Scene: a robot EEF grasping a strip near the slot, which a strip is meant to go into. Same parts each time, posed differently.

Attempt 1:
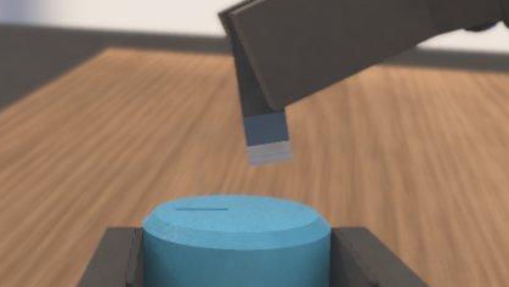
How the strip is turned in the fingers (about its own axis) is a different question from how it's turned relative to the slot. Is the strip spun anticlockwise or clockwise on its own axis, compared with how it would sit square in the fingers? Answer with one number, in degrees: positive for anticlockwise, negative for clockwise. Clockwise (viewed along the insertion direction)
-22.2
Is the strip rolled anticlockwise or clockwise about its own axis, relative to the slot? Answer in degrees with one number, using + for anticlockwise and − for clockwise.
-16.4
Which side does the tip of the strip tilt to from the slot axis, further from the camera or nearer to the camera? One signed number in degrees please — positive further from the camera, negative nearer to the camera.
-7.2
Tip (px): (271, 163)
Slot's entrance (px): (202, 209)
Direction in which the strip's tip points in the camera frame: [0.15, 0.99, -0.04]
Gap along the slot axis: 8.7 mm

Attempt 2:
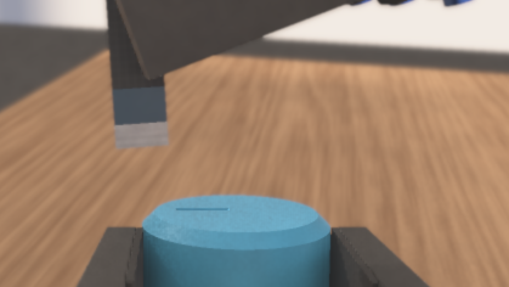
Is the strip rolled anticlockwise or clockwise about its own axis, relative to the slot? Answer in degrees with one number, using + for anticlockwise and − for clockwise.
6.9
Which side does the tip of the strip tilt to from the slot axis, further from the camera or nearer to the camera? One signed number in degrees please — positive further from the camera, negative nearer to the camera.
2.5
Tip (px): (142, 146)
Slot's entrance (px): (202, 209)
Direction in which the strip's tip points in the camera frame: [0.05, 0.99, 0.14]
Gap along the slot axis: 14.7 mm

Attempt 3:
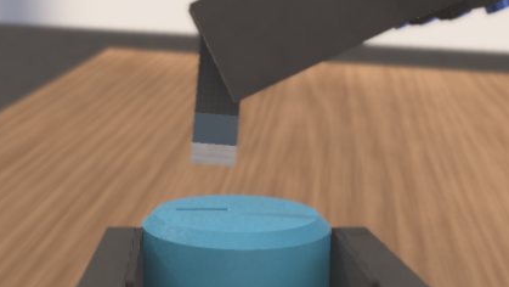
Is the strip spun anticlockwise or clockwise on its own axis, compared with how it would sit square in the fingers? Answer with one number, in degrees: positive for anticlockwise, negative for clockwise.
-0.3
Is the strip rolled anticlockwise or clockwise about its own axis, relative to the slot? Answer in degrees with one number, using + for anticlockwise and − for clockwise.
0.0
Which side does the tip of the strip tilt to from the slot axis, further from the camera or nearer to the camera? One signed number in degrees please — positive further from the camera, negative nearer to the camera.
-6.9
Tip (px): (212, 164)
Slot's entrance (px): (202, 209)
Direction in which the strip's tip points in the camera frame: [-0.08, 1.00, -0.02]
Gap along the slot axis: 9.0 mm

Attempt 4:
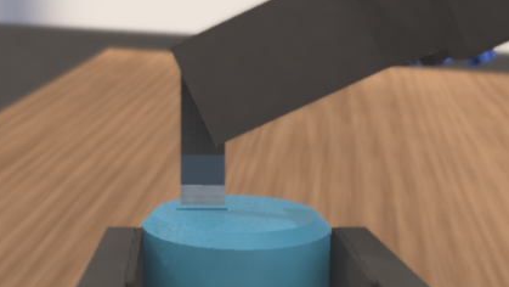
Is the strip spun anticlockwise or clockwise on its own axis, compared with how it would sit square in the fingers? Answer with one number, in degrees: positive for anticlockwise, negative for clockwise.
0.0
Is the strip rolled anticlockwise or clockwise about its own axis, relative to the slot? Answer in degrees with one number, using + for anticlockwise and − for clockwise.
0.0
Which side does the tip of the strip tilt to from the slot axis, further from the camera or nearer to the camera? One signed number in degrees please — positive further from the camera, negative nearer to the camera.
0.0
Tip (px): (202, 204)
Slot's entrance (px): (202, 209)
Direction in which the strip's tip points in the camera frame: [0.00, 1.00, 0.10]
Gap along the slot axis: 0.9 mm

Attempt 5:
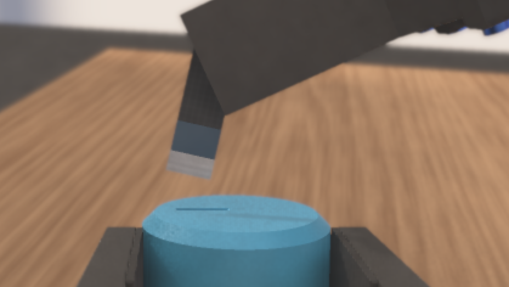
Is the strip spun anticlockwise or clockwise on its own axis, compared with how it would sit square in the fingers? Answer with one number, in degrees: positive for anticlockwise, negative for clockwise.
-0.4
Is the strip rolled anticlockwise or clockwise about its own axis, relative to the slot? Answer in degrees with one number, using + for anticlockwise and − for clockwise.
-0.3
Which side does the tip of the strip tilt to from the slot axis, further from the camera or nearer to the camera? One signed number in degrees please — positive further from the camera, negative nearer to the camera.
-3.2
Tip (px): (188, 174)
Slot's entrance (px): (202, 209)
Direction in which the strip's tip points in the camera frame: [-0.22, 0.97, 0.04]
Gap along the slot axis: 7.1 mm
